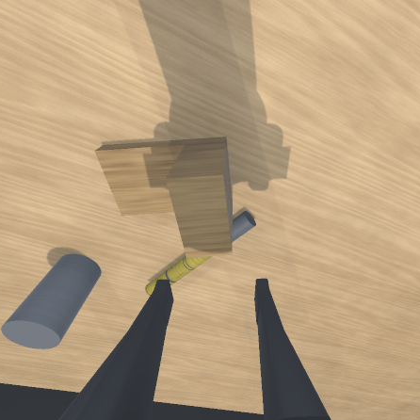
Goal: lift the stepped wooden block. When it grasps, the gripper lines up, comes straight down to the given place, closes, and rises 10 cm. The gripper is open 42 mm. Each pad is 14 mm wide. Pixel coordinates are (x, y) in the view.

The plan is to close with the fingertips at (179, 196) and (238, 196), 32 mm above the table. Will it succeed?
Yes
